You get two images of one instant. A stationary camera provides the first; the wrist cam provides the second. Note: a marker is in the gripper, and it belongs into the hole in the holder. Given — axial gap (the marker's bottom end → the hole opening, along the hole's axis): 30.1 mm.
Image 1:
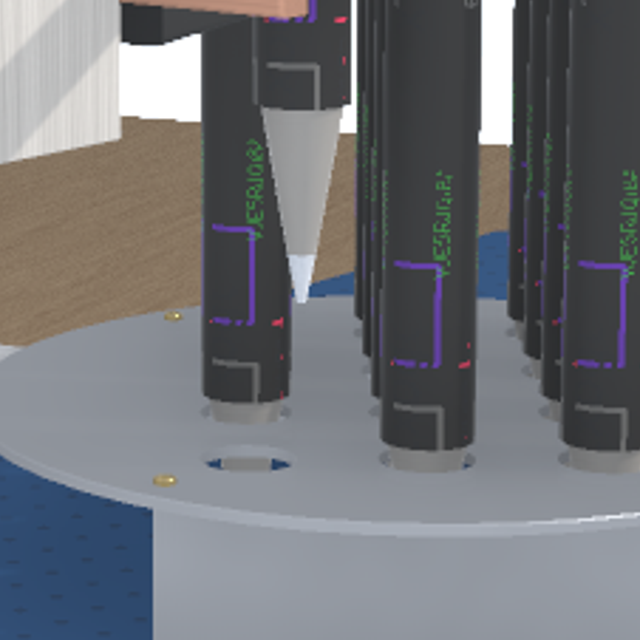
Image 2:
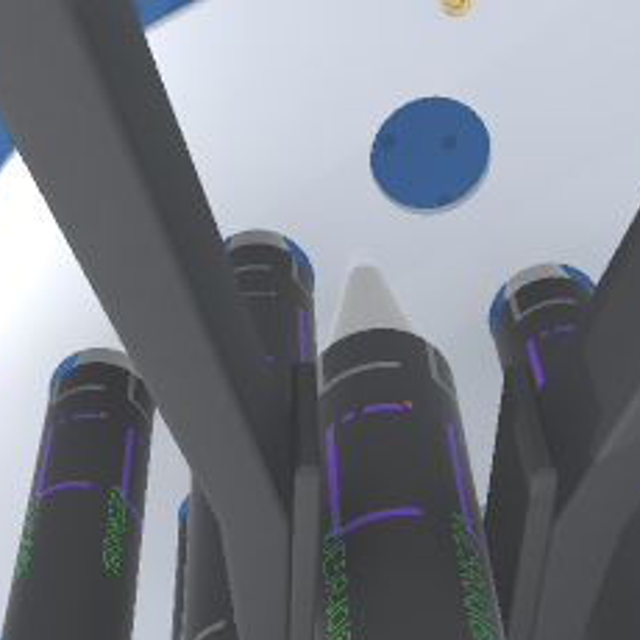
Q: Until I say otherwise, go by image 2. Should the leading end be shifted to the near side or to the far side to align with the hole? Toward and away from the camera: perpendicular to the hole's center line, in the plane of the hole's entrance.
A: far side
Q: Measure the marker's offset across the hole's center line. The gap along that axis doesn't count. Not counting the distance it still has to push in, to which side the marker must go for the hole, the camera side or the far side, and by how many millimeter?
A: To the far side, 3 mm.
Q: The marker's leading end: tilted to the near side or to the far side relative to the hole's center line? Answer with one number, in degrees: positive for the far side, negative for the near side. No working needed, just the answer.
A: 0
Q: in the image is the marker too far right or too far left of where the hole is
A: too far left
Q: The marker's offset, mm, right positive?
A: -11 mm
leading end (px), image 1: (301,302)
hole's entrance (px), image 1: (248,458)
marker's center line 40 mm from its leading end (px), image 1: (302,72)
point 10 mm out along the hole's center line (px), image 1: (248,403)
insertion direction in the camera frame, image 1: [0.01, 0.98, 0.20]
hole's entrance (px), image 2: (430,157)
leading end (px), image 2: (361,252)
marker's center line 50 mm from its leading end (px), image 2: (388,476)
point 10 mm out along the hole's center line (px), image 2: (437,187)
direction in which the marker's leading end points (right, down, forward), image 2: [-0.01, -0.67, 0.74]
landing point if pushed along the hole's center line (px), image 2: (349,156)
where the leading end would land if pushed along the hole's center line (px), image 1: (300,470)
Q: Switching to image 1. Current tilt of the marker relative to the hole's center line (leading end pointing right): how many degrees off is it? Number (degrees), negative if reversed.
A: 0
